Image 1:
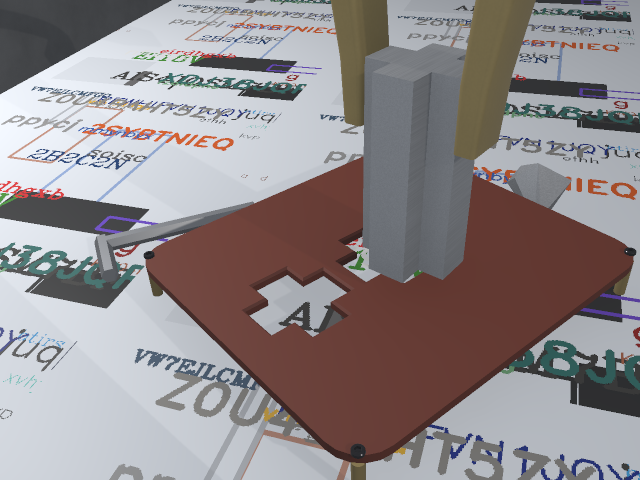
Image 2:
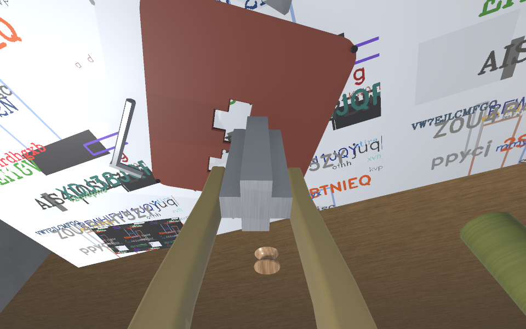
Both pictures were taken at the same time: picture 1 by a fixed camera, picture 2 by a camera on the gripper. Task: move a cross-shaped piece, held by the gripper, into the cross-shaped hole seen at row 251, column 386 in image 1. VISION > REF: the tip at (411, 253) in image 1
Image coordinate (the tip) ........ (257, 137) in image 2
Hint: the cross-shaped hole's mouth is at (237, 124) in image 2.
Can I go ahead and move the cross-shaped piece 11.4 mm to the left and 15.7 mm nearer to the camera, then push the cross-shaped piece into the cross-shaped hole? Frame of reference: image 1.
Not yet. That move goes the wrong way. Roll the cross-shaped piece 12° clockwise, as seen from its tail end. Shift the cross-shaped piece 11.4 mm to the left and 15.7 mm further from the camera. Then guide it straight in.
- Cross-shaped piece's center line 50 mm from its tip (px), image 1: (418, 147)
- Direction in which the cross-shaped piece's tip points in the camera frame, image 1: [0.03, 0.83, 0.55]
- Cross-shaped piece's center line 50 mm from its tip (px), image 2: (256, 171)
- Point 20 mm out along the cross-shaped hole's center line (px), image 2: (235, 135)
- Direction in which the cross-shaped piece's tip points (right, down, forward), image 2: [-0.01, -0.57, 0.82]
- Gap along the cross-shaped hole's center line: 10.8 mm
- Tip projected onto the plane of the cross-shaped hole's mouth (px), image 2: (257, 132)
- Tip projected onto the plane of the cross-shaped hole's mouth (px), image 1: (410, 273)

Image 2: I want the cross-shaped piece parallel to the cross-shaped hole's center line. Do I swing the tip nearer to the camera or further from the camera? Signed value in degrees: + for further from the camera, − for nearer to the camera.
-1

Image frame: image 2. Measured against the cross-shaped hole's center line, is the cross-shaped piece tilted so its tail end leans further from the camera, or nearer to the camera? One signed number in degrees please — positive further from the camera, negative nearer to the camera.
-1
